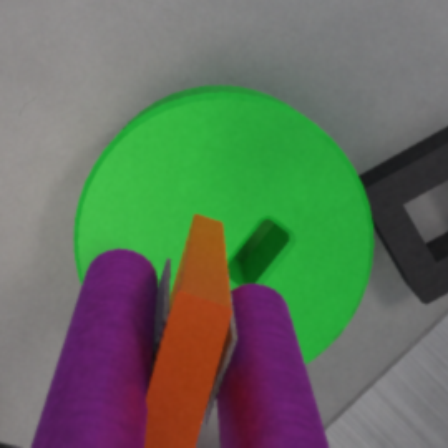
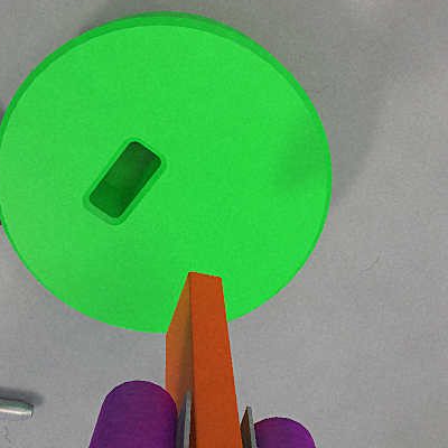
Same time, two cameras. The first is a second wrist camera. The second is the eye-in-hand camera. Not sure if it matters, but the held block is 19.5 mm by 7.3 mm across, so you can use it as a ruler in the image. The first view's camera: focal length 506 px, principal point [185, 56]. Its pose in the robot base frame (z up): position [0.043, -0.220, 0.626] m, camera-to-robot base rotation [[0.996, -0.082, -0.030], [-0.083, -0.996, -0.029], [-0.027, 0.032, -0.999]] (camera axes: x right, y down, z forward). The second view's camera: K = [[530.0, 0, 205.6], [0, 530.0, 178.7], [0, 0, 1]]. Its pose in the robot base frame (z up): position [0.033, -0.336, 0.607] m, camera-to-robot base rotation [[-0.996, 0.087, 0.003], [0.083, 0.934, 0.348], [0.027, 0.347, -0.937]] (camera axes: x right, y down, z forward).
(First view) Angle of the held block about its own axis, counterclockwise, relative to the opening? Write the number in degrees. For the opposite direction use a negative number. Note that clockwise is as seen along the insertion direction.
+22
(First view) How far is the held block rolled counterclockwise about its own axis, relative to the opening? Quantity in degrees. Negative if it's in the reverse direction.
+22
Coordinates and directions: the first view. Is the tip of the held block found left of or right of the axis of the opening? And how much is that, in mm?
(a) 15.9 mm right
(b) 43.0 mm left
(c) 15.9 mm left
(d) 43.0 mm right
c
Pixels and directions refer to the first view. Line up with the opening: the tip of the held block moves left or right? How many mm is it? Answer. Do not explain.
right, 15.9 mm
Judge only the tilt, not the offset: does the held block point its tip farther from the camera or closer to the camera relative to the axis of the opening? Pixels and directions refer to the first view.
farther
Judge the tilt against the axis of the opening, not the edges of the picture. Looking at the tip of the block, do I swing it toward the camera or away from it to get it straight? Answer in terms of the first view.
Toward
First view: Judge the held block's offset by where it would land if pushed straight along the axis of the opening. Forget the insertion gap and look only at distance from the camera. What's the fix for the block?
Move it away from the camera.
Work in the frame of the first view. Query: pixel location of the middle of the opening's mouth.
[257, 256]
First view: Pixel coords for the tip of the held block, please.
[197, 258]
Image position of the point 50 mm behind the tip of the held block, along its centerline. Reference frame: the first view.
[185, 354]
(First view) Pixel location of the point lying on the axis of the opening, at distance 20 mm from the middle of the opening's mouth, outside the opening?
[266, 288]
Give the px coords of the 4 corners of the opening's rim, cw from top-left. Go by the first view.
[267, 218], [293, 238], [248, 295], [221, 274]
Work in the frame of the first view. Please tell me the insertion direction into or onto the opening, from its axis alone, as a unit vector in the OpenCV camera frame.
[0.03, -0.03, 1.00]
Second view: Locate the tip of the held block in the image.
[193, 308]
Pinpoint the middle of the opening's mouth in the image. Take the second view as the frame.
[124, 182]
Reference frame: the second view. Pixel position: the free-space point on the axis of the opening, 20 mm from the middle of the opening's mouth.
[114, 212]
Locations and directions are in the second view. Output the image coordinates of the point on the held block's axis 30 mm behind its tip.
[199, 435]
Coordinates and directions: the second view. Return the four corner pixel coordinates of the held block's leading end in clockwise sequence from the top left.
[189, 270], [222, 277], [196, 342], [165, 336]
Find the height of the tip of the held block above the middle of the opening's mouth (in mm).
36.8 mm
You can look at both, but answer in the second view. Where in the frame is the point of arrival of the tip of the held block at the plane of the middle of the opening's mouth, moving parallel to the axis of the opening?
[192, 232]
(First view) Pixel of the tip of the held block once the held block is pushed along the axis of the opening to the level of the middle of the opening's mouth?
[197, 207]
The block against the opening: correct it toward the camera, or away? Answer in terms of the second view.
toward the camera
